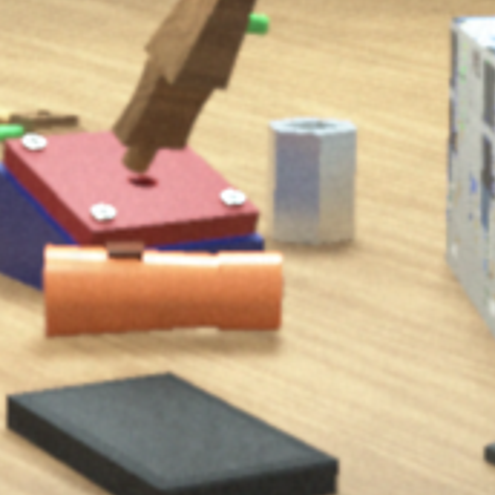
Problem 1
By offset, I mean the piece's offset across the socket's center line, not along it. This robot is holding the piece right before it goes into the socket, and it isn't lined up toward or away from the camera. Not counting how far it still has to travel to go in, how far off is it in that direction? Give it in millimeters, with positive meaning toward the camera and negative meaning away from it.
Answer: +50.9 mm
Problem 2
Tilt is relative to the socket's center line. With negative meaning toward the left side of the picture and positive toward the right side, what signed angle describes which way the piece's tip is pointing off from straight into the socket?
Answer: -15.7°
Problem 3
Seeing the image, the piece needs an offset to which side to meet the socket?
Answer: The right
